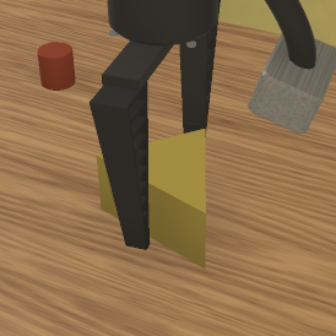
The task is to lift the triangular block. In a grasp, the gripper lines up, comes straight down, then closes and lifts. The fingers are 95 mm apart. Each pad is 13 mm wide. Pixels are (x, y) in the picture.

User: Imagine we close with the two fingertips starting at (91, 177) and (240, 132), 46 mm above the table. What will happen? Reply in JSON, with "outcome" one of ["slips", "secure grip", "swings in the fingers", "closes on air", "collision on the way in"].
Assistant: {"outcome": "closes on air"}
